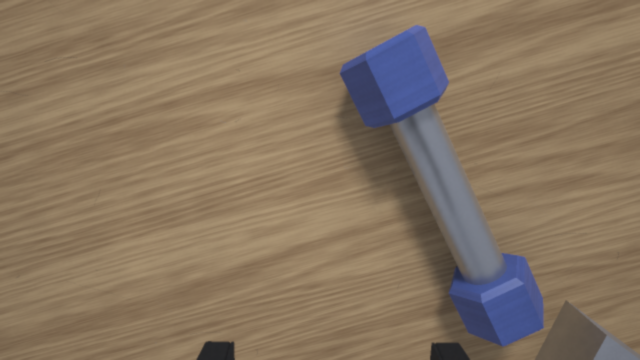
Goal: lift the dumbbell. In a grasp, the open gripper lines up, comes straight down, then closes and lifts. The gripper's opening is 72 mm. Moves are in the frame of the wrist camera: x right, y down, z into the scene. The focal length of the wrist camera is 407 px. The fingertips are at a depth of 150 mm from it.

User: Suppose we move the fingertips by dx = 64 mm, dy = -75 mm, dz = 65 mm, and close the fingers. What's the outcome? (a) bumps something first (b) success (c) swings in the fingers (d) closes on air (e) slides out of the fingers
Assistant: c
